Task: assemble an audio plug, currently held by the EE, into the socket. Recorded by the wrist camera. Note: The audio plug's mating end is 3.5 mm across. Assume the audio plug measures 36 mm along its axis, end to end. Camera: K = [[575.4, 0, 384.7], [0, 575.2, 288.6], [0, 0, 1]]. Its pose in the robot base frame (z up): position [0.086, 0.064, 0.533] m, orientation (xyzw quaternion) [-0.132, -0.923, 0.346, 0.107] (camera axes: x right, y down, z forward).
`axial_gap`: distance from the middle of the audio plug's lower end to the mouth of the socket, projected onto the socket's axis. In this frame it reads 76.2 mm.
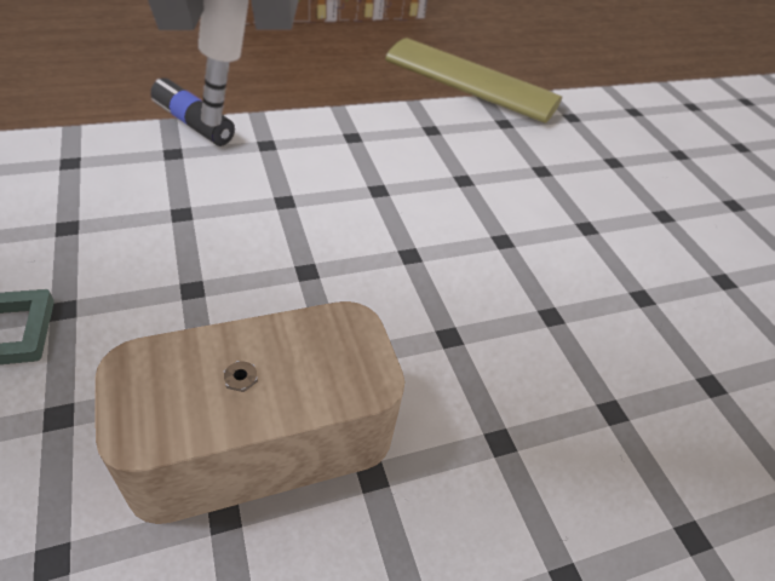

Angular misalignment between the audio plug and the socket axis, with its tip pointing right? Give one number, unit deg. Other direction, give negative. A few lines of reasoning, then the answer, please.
Tip at (210, 122)
20 mm back along its center line: (223, 14)
If it were straight, that would be at (195, 8)
The difference has a component of 27.3 px right
At about 6.67 px/mm, that's 27.3 / 6.67 = 4.1 mm
Its top leans asin(4.1 / 20) = 12° that way, so its tip points left
So: -12
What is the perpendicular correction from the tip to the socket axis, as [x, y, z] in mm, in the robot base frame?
[1.2, 3.4, 0.0]
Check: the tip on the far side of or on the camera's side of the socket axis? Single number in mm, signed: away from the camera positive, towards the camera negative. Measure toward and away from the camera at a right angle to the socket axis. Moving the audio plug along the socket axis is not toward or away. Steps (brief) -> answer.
Tip at (210, 122), socket at (240, 374)
Gap along the axis ≈ 76.2 mm
Pushed straight in, it lands at (242, 363)
Its miss has a component of 10.5 px away from the camera
Scale that way ≈ 3.0 px/mm
Offset = 10.5 / 3.0 = 3.5 mm
So: 3.5
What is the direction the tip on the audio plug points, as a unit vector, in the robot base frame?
[0.20, -0.07, -0.98]
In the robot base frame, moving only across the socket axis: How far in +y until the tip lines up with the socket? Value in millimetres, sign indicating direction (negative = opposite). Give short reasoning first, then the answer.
Move right ≈ -1.0 mm, along [-1.00, 0.05, 0.00]
Move away from the camera ≈ -3.5 mm, along [-0.05, -1.00, 0.00]
y: -1.0 × 0.05 + -3.5 × -1.0 = 3.4 mm
So: 3.4
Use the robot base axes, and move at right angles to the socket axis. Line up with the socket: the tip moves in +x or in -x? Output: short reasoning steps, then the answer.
Move right ≈ -1.0 mm, along [-1.00, 0.05, 0.00]
Move away from the camera ≈ -3.5 mm, along [-0.05, -1.00, 0.00]
x: -1.0 × -1.0 + -3.5 × -0.05 = 1.2 mm
So: +x
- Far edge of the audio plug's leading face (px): (210, 118)
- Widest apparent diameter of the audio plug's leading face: 14 px
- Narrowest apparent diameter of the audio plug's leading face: 8 px
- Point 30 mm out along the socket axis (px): (230, 303)
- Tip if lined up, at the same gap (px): (206, 133)
